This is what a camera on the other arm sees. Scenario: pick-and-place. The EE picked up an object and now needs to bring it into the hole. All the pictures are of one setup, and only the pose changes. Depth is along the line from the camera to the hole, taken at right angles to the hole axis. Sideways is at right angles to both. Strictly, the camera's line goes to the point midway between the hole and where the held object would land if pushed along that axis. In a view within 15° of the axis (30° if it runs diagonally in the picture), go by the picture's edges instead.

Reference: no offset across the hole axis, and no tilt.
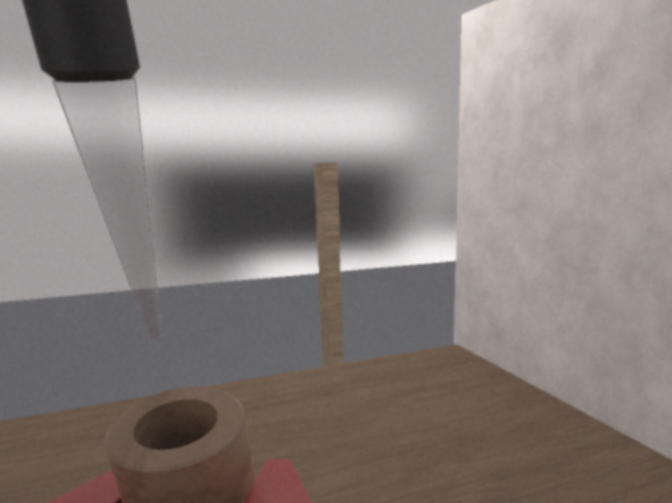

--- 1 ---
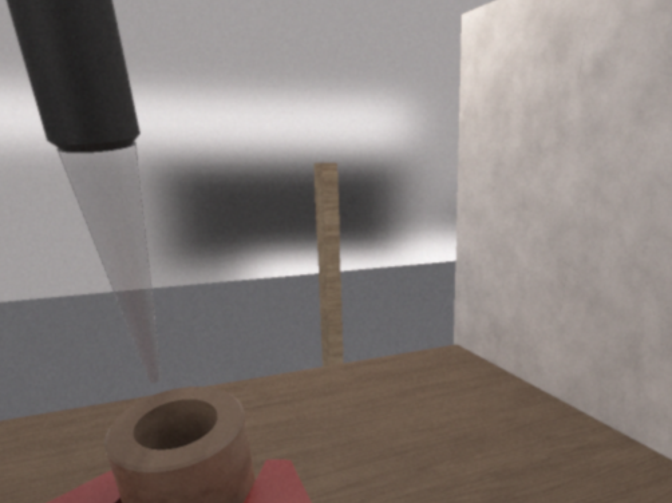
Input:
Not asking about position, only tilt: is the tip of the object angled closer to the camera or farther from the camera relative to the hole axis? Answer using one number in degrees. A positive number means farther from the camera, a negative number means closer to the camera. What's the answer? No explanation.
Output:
0
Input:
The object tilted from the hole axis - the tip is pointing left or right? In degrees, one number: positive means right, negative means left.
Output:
0
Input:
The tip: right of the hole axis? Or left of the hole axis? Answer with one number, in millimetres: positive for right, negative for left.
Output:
-1
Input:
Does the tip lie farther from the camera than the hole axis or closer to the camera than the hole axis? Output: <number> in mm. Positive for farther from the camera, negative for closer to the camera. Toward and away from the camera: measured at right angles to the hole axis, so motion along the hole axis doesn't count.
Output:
+1

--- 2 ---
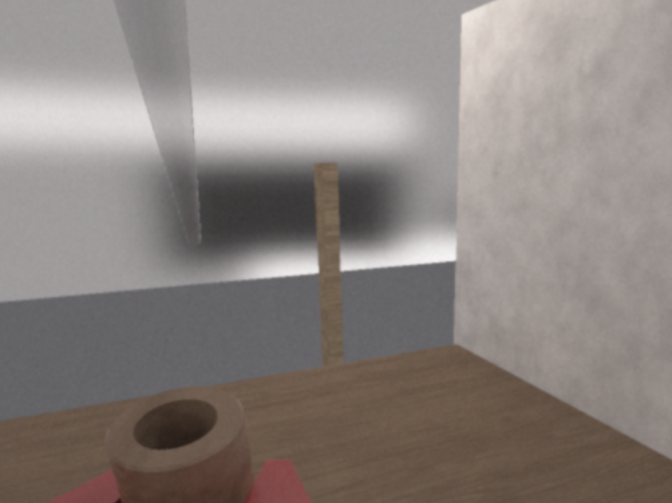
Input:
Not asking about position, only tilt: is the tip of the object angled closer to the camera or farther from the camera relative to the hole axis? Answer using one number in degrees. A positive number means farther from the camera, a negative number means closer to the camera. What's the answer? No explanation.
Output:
0
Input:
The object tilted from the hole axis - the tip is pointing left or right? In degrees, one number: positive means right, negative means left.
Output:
0
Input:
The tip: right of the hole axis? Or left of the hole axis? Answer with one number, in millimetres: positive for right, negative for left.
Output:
+7
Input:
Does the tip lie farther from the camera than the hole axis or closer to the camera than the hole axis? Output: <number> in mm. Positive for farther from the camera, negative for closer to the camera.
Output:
+3

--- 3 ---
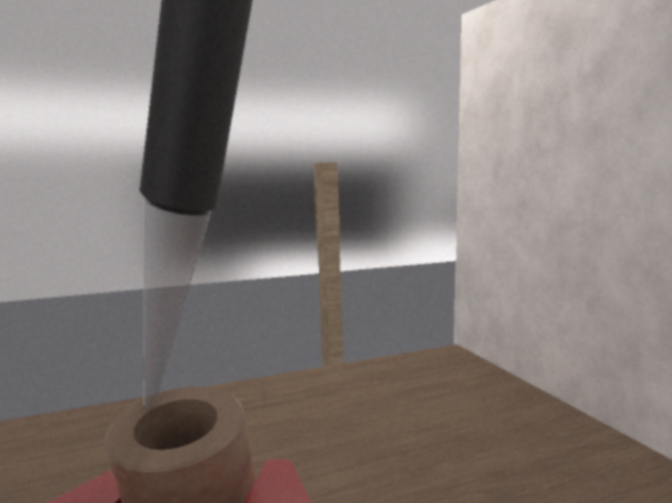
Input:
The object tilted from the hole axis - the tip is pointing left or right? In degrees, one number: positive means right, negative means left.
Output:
-17
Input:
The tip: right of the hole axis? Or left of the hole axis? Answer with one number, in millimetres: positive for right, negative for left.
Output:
-3
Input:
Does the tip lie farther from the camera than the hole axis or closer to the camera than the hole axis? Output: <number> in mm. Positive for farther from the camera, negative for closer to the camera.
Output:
+6

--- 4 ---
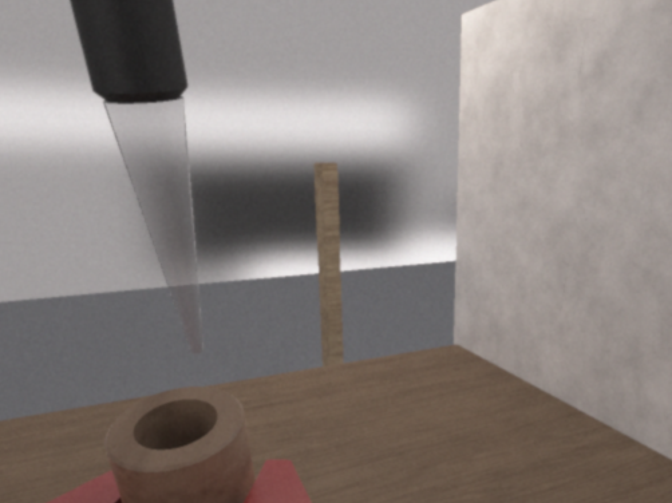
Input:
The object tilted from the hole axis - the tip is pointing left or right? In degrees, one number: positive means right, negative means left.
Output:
+1
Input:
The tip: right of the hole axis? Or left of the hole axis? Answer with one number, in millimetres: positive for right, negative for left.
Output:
+4
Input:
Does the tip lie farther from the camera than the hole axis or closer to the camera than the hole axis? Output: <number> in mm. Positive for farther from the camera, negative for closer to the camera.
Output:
-3
